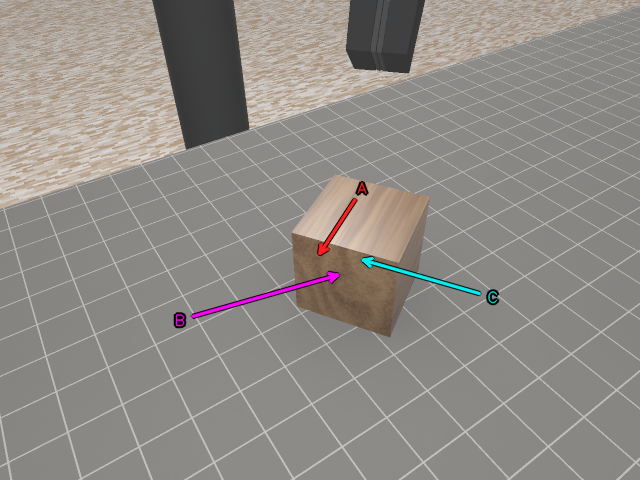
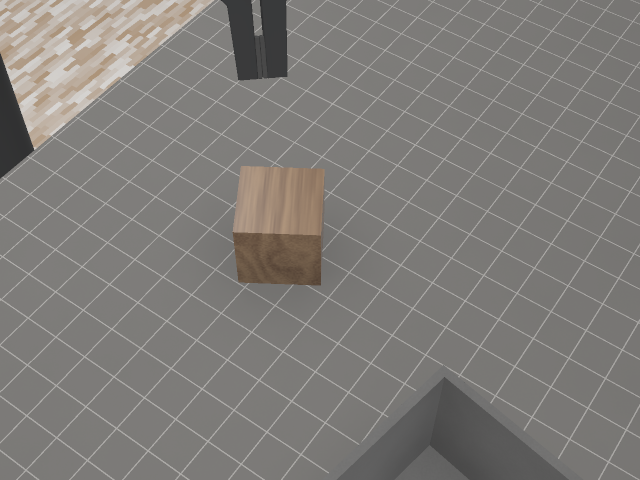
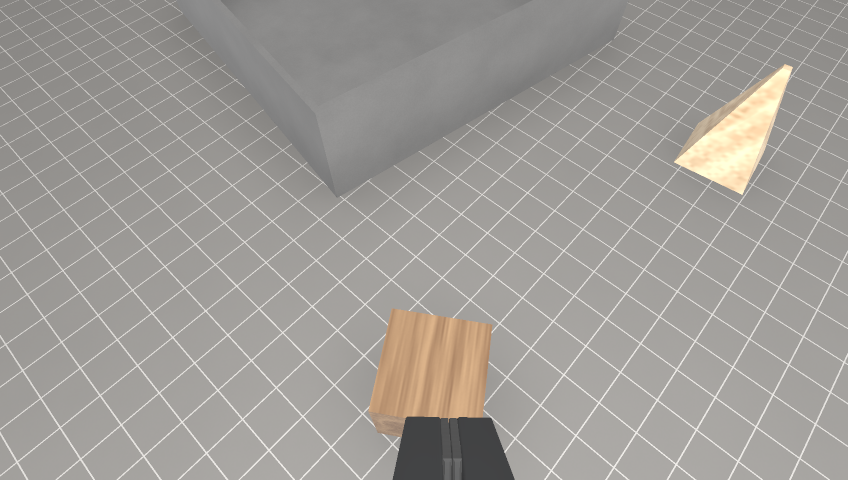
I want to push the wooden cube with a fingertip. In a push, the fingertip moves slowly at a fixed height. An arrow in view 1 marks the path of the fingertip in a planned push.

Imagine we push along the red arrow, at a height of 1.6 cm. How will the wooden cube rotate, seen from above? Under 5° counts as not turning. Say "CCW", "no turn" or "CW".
CCW
